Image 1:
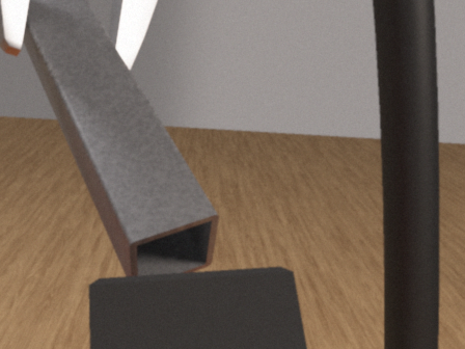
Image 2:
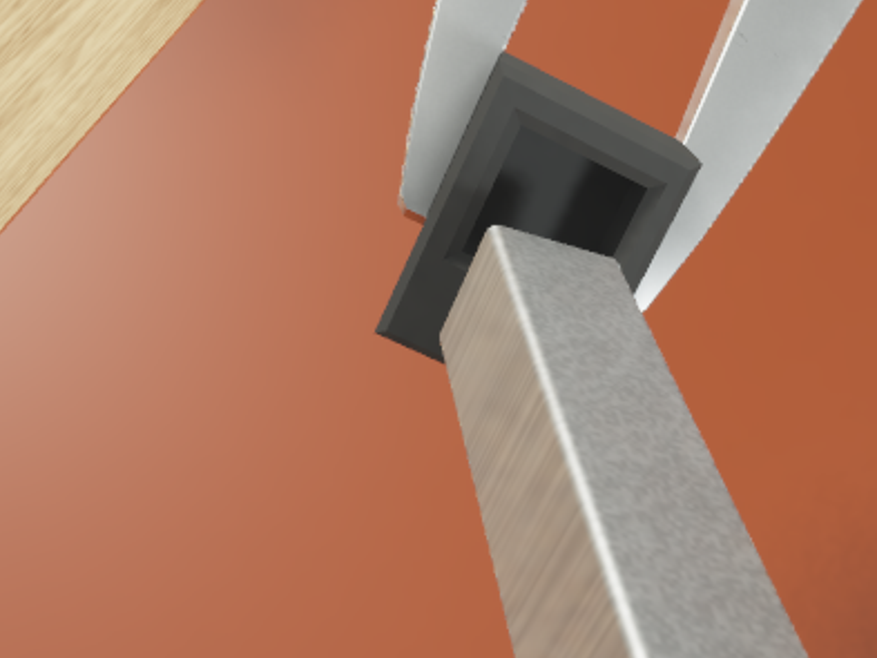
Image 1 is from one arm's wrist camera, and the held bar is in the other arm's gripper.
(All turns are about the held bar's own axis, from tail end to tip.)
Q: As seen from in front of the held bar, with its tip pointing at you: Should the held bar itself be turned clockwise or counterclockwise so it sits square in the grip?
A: Clockwise
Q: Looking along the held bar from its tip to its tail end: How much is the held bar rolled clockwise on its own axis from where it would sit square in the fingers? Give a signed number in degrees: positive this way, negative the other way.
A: -28.9
